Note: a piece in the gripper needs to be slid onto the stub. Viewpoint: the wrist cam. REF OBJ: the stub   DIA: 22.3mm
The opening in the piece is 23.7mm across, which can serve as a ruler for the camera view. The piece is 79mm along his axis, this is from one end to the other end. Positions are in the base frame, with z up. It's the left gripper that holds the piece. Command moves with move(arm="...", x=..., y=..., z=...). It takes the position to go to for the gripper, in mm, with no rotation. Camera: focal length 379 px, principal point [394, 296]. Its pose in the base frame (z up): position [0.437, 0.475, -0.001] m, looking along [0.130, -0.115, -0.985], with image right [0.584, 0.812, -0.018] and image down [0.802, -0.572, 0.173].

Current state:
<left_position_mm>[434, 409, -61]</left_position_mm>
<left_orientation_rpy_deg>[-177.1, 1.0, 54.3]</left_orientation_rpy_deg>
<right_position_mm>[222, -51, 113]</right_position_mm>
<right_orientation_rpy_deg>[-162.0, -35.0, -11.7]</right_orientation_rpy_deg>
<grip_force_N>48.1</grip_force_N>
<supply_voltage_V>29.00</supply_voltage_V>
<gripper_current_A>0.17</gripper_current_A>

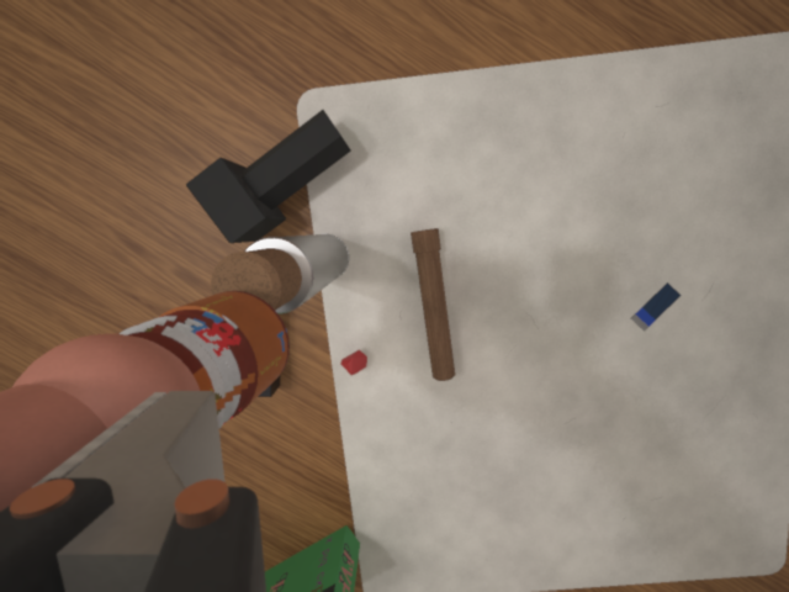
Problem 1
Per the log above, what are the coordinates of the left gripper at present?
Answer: [434, 409, -61]
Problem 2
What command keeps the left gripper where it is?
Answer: move(arm="left", x=434, y=409, z=-61)
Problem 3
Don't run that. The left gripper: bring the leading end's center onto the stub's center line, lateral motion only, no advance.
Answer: move(arm="left", x=421, y=418, z=-61)
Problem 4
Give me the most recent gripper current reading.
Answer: 0.17 A
